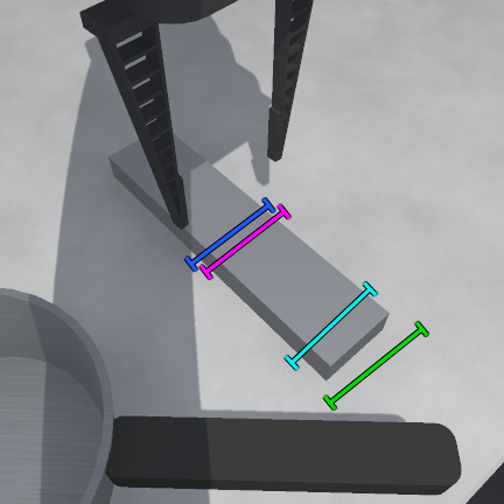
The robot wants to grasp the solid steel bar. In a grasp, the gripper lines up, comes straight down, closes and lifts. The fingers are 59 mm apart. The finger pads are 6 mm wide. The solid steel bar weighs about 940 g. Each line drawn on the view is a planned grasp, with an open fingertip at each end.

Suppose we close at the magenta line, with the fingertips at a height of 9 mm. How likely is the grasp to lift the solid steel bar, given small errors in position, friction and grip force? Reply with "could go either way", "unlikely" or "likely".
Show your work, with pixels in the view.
Open fingertips: (206, 272) and (284, 211)
Way in: clear.
The fingers overlap it by 8 mm from their tips.
Width at the pads: 40 mm
Once gripped, the pads press on it head-on.
Weight: about 940 g
Center of mass: (234, 236), 7 mm horizontally from the middle of where it's gripped
The pads can hold that.
Answer: likely
